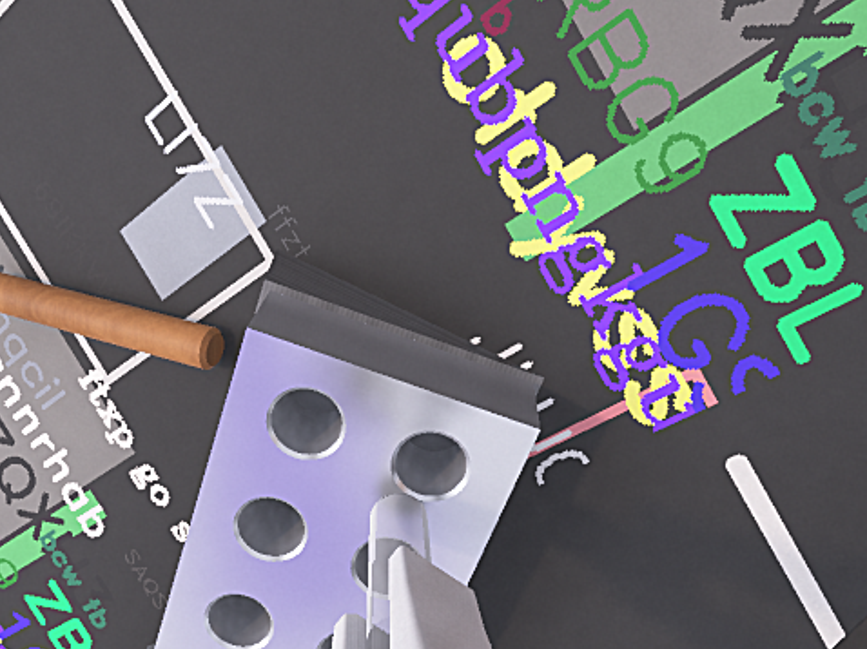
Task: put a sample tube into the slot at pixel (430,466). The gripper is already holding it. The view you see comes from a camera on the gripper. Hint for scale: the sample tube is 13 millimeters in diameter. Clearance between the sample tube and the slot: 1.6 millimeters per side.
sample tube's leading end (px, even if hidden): [398, 517]
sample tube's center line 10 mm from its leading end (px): [399, 536]
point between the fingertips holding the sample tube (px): [403, 606]
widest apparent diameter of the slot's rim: 72 px
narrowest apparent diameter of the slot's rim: 63 px
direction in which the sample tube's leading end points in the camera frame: [0.02, -0.37, 0.93]
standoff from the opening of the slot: 5 mm
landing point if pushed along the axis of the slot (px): [400, 506]
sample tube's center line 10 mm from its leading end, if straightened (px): [395, 540]
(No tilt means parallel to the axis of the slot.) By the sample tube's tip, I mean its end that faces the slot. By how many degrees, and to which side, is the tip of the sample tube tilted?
4° to the left
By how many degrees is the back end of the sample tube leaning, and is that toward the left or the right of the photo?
4°, toward the right.
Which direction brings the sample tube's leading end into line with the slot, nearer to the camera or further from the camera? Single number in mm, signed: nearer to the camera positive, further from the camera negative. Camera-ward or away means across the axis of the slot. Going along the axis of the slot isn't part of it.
+11
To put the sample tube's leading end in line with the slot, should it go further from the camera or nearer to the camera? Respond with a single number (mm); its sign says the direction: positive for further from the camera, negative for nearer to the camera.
-11
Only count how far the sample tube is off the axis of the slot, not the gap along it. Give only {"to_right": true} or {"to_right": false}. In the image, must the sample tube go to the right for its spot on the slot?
{"to_right": true}
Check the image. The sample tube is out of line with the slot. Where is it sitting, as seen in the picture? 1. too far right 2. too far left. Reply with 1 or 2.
2
